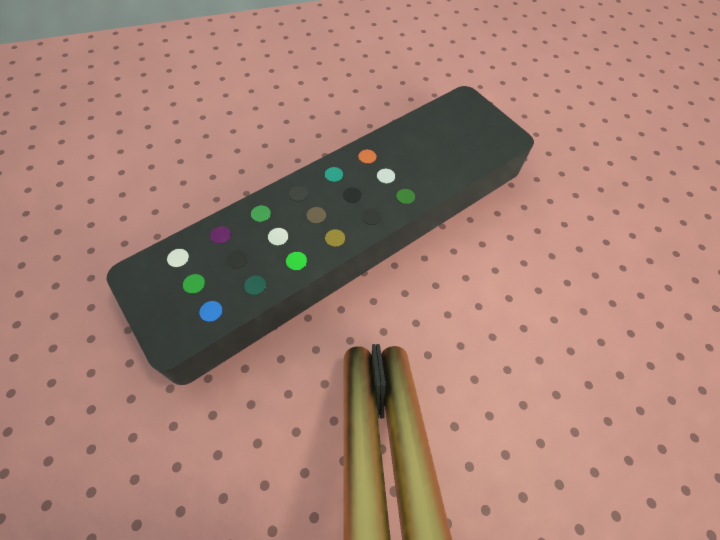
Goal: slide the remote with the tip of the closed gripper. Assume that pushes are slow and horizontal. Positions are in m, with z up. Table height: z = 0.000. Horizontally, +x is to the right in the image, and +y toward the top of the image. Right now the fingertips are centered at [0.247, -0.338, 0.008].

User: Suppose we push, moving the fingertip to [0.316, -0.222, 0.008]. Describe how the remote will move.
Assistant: It slides, and turns counterclockwise by about 10° (seen from above).

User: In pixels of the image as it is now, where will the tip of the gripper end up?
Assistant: [521, 113]

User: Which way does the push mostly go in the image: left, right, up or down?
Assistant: up

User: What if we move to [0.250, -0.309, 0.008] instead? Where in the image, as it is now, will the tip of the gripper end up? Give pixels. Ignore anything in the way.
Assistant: [384, 280]

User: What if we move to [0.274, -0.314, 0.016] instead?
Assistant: [455, 285]
